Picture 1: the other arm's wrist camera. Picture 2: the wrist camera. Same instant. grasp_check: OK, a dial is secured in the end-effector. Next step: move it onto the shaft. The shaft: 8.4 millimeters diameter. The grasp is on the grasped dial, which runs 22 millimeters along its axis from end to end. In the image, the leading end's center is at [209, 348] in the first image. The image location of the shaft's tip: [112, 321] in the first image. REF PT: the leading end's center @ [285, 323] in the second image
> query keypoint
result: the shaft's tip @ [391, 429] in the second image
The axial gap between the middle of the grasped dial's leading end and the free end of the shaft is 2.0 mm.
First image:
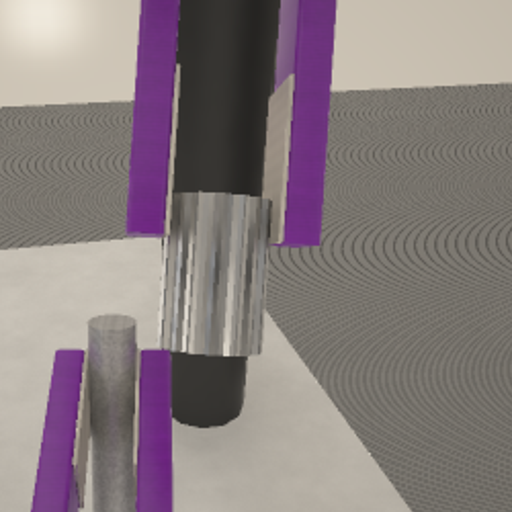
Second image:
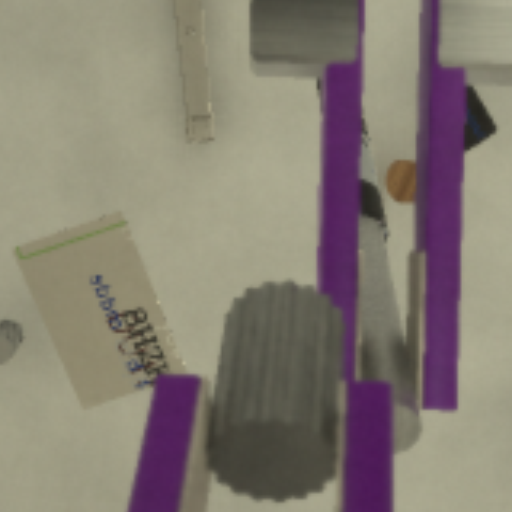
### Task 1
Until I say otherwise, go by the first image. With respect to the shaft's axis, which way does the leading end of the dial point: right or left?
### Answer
Left
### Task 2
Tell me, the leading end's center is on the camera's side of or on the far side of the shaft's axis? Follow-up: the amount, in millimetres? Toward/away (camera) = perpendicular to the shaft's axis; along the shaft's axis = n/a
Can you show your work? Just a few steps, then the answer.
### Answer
The first image: leading end at [209, 348], shaft at [112, 321]
The second image: leading end at [285, 323], shaft at [391, 429]
Let g be the gap along the axis, d the offset away from the first image's camera, and s the offset to the right in the first image
s ≈ 15.3 mm
In the first image it looks -4.2 mm out along the axis: 0.95 g + 0.32 d - 0.02 s = -4.2
In the second image it looks -15.3 mm out along the axis: 0.61 g + 0.78 d - 0.16 s = -15.3
Solving: g = 2.0 mm, d = -18.0 mm
So: Camera's side, 18.0 mm
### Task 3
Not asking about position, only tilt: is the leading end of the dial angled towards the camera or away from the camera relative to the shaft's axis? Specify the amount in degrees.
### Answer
Towards, 14°
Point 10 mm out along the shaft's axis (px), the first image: [111, 265]
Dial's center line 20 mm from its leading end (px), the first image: [218, 211]
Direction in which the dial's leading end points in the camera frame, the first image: [-0.07, 1.00, 0.01]
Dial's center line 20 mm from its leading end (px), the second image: [273, 448]
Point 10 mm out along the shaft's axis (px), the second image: [399, 476]
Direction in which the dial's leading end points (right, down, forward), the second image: [0.02, -0.66, 0.75]
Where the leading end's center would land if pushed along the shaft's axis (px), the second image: [285, 315]
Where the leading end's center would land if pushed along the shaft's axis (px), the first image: [208, 361]
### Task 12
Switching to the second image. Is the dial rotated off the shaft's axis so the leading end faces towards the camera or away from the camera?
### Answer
Towards
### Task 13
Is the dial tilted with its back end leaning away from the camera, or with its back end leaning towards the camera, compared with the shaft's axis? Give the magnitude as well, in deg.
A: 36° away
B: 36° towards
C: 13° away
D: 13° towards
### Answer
C
